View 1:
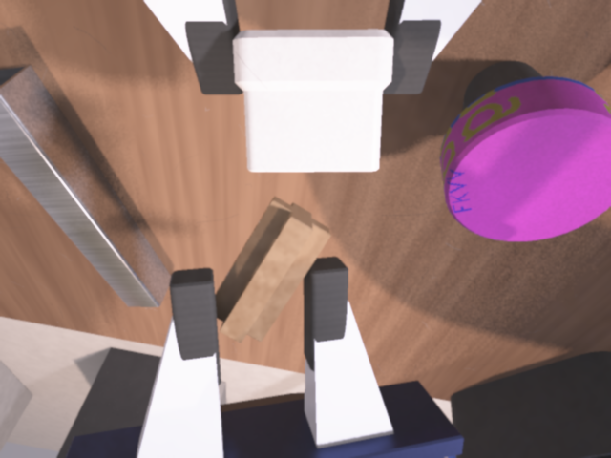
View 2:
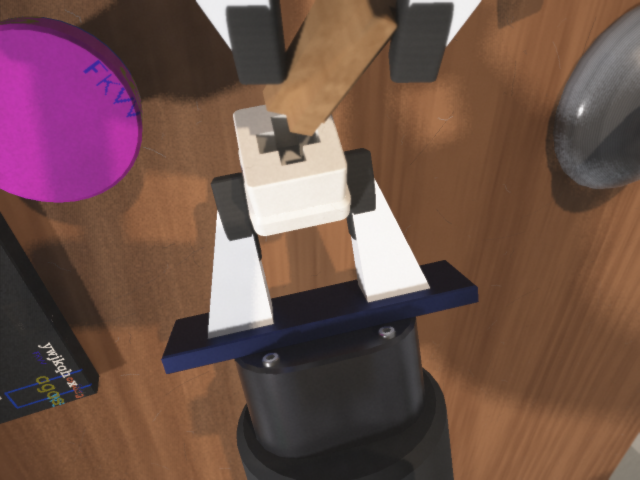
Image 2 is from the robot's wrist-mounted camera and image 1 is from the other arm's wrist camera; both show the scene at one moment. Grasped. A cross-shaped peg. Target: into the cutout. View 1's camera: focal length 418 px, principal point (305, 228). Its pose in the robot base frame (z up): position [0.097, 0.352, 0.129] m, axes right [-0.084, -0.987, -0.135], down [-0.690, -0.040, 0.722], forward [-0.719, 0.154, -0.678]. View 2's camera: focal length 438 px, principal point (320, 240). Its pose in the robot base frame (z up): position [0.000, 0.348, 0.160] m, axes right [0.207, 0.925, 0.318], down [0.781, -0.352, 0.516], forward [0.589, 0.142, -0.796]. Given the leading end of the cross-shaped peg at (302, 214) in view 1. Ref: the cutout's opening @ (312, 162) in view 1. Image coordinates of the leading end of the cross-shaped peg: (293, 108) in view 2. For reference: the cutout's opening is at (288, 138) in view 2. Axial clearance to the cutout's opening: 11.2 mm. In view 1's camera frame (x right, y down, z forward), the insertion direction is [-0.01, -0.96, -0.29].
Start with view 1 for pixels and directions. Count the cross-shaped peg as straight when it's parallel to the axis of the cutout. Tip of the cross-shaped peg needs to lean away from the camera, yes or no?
No
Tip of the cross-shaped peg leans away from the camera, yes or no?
Yes
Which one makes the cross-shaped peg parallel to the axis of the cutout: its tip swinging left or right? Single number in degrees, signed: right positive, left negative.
-31.9
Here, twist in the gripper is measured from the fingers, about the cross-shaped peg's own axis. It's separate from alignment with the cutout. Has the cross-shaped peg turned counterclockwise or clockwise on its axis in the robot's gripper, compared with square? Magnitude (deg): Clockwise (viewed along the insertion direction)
counterclockwise, 15.2°
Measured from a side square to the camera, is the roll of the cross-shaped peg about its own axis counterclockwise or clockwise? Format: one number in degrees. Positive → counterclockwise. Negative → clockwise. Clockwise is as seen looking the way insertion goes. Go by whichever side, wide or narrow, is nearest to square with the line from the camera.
-7.0
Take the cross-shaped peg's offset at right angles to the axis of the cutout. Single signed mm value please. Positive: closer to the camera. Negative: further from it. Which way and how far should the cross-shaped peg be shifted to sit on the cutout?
-1.0
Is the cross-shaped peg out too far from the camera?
No
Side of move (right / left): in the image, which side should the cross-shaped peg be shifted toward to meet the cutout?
Right
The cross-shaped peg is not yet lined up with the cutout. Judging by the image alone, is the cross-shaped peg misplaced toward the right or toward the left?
Toward the left
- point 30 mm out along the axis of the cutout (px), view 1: (312, 291)
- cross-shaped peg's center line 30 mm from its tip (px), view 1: (235, 321)
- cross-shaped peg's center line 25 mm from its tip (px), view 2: (356, 16)
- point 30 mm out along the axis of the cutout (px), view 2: (273, 36)
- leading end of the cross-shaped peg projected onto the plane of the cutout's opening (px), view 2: (297, 140)
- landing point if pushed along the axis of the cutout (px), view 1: (302, 163)
